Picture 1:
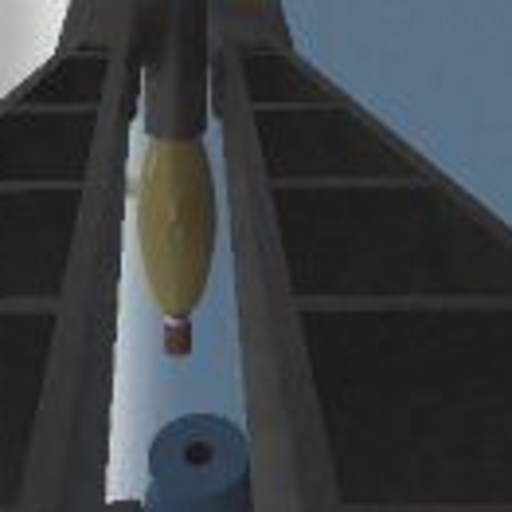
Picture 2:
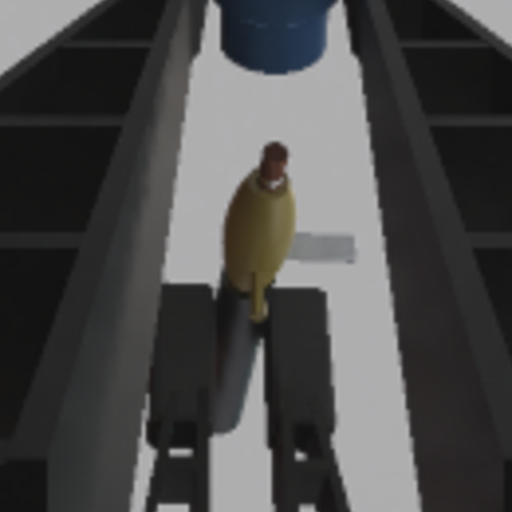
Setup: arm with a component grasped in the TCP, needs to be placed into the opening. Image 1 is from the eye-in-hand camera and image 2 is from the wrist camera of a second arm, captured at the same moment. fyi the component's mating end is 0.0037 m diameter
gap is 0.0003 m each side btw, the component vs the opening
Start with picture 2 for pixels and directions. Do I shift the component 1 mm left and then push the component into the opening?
No. Swing the component's rear end 6.6 degrees right and 13.9 degrees toward the camera, pivoting on its tip. Then make that move, and guide it straight in.
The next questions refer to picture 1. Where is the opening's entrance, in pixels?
x=198, y=453
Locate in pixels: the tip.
x=177, y=350
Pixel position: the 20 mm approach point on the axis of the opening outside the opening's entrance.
x=183, y=341
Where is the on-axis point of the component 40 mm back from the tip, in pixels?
x=174, y=58
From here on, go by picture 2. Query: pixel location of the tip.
x=276, y=151
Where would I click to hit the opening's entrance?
x=273, y=42
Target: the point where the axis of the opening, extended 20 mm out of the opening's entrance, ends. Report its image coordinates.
x=269, y=163
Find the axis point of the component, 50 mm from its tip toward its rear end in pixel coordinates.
x=233, y=341
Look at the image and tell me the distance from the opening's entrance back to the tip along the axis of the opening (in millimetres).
18 mm
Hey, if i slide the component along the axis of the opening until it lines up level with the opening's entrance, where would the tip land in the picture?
x=280, y=40
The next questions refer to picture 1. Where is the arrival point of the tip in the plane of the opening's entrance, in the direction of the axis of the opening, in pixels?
x=191, y=452
